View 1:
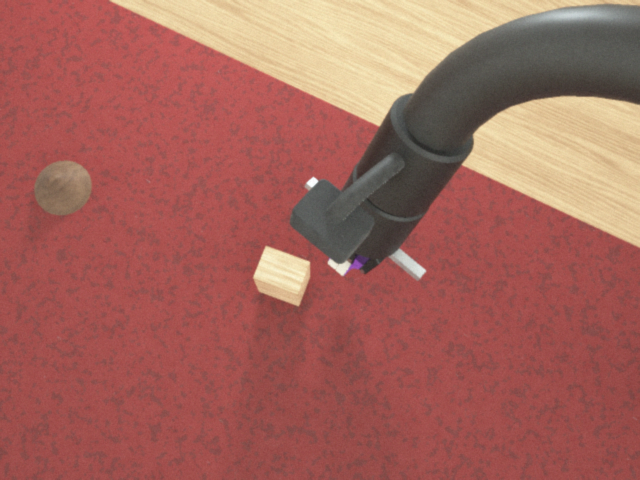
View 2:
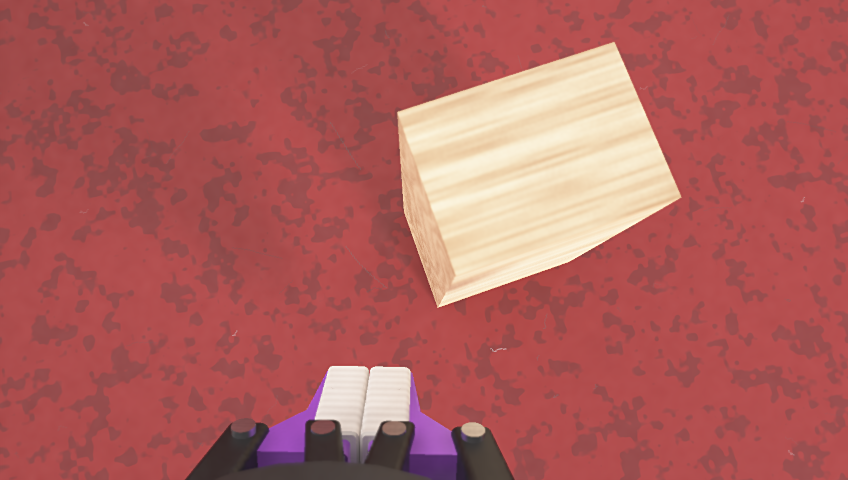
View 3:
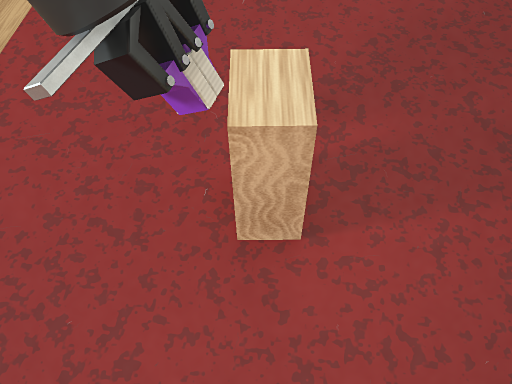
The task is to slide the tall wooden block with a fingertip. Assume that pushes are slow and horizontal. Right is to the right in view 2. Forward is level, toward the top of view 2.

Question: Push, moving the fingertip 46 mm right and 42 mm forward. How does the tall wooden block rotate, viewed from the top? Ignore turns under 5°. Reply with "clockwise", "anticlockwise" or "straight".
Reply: anticlockwise
